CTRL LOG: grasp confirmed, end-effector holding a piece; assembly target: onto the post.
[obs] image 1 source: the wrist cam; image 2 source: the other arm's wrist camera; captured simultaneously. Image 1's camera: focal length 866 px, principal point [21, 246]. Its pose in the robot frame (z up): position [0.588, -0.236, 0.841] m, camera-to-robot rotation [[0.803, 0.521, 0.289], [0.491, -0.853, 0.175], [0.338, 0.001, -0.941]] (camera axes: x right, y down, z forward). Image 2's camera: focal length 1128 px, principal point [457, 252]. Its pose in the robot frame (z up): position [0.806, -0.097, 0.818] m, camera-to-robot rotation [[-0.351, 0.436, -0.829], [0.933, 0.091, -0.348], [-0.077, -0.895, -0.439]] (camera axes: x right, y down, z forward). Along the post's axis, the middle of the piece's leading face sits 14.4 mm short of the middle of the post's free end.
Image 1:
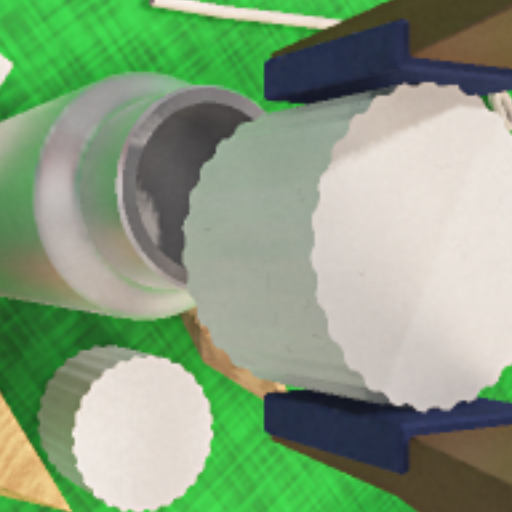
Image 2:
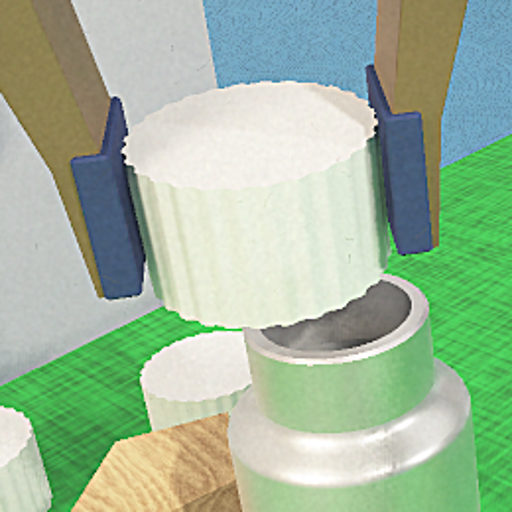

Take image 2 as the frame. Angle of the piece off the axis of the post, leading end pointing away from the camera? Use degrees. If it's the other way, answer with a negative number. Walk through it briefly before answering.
If it were straight, the piece would be seen about 65° from end-on
It's seen about 59° from end-on
Its rear end leans 65 - 59 = 6° nearer to the camera, so its leading end points further from the camera
=> +6
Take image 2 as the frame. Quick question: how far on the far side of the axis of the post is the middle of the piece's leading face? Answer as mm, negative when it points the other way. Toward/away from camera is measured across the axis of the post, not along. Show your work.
Image 2: leading end at [272, 261], post at [335, 311]
Image 1: leading end at [295, 247], post at [212, 188]
Let g be the gap along the axis, d the offset away from image 2's camera, and s the offset to the right in image 2
s ≈ -9.6 mm
In image 2 it looks 10.2 mm out along the axis: 0.88 g + 0.47 d + 0.01 s = 10.2
In image 1 it looks 11.0 mm out along the axis: 0.54 g - 0.84 d + 0.1 s = 11.0
Solving: g = 14.4 mm, d = -5.0 mm
=> -5.0
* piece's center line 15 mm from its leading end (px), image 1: [376, 246]
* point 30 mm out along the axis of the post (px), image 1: [340, 173]
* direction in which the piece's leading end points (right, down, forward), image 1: [-0.42, 0.01, 0.91]
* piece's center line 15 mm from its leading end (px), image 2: [259, 183]
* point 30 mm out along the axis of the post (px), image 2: [313, 157]
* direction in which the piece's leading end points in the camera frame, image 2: [0.05, 0.85, 0.52]
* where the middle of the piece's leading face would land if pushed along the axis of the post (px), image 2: [284, 333]
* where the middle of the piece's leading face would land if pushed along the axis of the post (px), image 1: [239, 247]
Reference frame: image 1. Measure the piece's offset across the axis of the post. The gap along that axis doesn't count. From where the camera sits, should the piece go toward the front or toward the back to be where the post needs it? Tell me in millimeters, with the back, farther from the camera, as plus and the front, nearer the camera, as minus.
-4.5 mm
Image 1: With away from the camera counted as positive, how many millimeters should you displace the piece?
-4.5 mm
